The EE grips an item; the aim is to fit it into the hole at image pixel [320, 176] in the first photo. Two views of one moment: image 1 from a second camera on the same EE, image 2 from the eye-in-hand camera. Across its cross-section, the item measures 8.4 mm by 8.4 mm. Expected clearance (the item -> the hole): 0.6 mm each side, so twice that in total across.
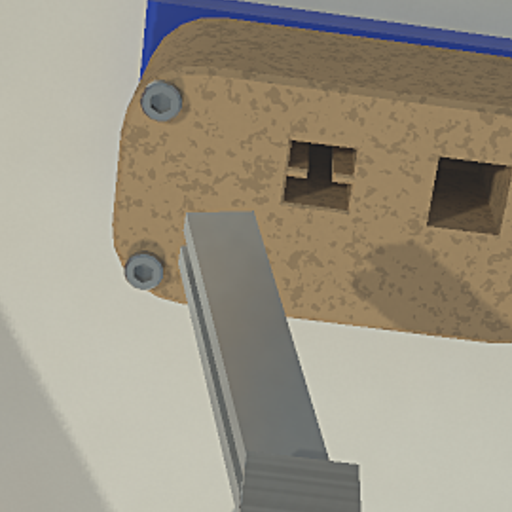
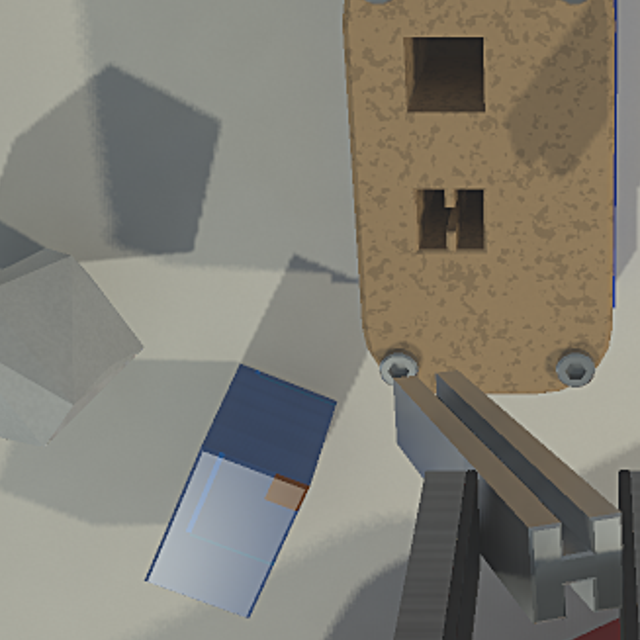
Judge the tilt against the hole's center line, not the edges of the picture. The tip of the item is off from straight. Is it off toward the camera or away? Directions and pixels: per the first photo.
toward
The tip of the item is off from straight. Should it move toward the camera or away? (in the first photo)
away
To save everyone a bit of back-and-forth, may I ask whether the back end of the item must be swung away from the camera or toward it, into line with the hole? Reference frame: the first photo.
Toward
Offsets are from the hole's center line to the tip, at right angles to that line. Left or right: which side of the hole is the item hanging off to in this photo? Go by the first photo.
left
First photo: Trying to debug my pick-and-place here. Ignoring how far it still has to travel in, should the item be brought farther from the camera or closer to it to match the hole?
Farther
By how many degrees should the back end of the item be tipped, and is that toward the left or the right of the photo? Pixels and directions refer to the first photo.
16°, toward the left.
